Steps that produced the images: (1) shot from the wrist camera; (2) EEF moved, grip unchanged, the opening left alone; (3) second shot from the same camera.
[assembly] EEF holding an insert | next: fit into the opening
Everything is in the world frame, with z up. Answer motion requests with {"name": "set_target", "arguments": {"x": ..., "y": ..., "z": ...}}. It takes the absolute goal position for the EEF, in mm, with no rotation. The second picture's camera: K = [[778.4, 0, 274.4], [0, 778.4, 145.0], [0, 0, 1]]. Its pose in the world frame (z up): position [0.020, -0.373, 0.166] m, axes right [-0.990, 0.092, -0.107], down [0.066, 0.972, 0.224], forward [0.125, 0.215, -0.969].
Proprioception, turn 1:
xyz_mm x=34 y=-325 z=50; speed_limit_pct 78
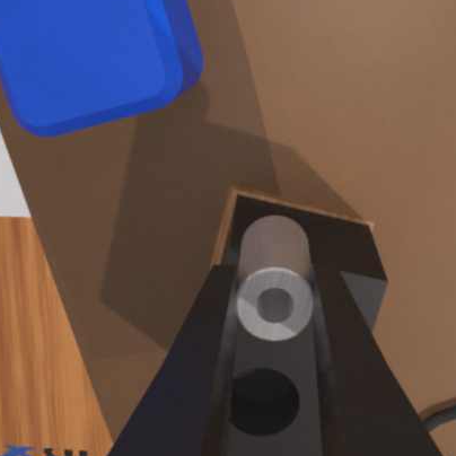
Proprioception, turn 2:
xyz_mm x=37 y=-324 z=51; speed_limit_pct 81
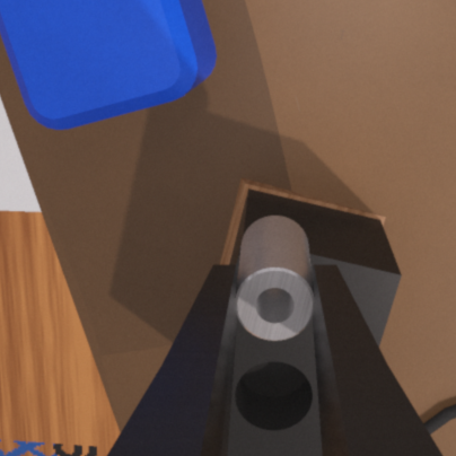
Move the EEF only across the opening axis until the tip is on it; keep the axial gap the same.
{"name": "set_target", "arguments": {"x": 40, "y": -293, "z": 50}}

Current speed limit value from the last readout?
81%

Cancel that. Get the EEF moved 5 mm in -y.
{"name": "set_target", "arguments": {"x": 37, "y": -329, "z": 51}}
